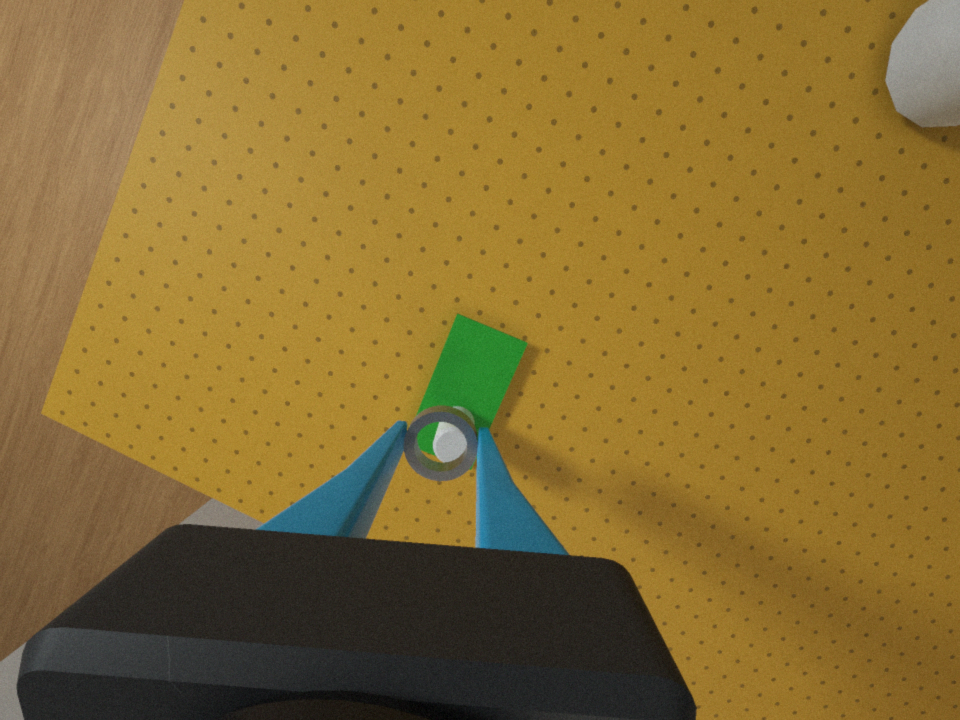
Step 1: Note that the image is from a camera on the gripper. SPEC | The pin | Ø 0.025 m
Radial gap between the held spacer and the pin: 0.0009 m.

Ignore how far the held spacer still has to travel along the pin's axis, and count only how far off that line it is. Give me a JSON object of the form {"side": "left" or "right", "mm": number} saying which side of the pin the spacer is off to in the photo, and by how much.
{"side": "left", "mm": 6.9}
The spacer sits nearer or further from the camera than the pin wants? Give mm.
Nearer, 15.6 mm.
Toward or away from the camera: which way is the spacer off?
Toward the camera
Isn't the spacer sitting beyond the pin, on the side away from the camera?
No
